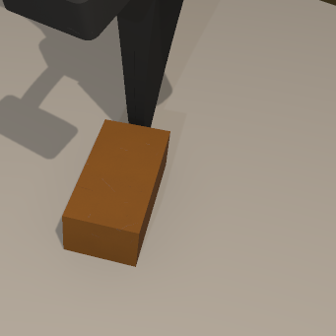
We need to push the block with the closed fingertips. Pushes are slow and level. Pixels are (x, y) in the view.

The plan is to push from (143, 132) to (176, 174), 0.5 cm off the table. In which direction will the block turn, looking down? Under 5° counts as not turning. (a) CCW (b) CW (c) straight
b
